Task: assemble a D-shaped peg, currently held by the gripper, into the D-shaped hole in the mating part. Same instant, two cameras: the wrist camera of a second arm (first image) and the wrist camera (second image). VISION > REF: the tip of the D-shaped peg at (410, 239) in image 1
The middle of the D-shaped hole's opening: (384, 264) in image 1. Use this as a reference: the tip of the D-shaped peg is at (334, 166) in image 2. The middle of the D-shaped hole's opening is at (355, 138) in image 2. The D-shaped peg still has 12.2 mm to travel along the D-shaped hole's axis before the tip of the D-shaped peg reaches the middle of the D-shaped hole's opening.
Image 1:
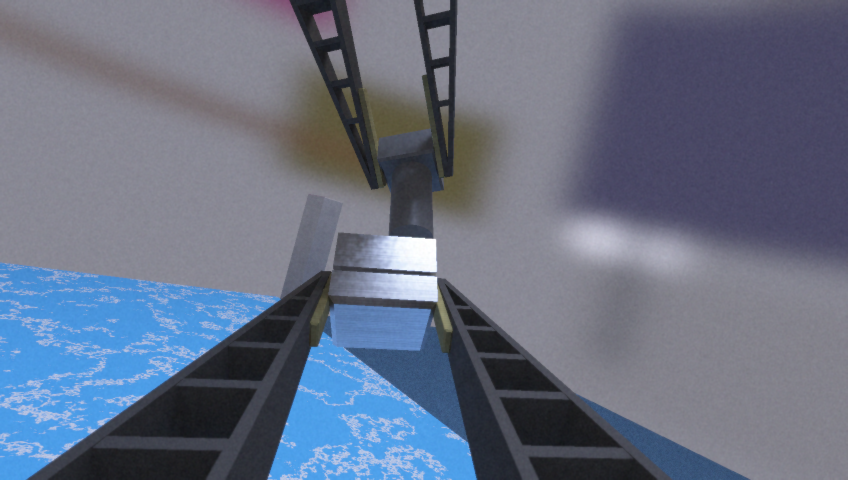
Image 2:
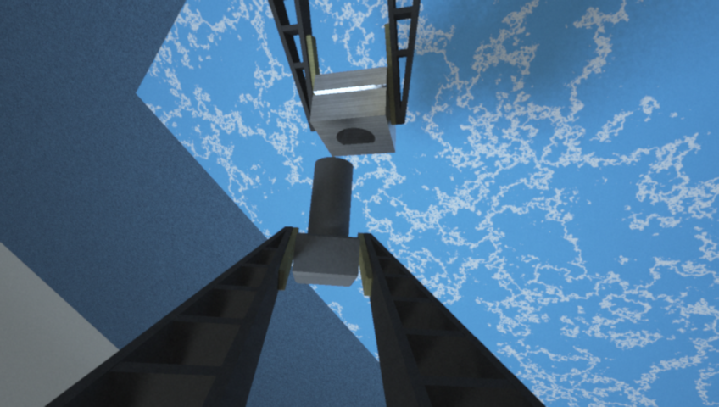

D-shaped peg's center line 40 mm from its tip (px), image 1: (412, 164)
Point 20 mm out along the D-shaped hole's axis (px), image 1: (387, 220)
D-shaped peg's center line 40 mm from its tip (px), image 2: (325, 261)
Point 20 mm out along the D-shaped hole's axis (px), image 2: (353, 181)
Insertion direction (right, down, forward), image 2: [0.05, -0.94, 0.34]
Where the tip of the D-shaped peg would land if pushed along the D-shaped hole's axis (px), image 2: (336, 140)
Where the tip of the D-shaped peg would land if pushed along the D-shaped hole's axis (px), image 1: (410, 267)
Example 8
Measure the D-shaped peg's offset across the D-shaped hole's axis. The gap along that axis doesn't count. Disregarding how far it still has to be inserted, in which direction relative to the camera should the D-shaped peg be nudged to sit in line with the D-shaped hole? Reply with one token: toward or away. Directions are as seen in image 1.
toward
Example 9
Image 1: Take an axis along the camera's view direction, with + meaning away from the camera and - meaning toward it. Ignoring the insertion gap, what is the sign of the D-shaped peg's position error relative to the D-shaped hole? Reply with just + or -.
+
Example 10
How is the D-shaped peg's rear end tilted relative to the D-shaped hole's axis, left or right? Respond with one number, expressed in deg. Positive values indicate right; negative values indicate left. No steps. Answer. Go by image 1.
0.0
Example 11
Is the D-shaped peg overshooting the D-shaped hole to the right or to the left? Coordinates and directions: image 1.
right
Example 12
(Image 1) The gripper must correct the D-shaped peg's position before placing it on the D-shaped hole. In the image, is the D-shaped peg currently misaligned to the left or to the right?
To the right
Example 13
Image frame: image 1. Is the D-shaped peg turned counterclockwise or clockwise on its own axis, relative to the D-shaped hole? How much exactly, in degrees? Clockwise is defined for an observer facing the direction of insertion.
Clockwise, 19.6 degrees
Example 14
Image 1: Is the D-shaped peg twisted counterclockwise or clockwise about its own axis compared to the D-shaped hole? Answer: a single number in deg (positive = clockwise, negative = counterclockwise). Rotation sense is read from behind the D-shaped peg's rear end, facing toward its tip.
19.6
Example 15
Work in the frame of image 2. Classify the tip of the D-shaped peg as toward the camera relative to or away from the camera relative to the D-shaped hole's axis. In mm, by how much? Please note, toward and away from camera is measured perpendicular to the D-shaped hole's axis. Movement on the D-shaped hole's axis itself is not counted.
Away, 3 mm
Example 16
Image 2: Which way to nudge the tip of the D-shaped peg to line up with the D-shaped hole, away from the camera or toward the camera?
Toward
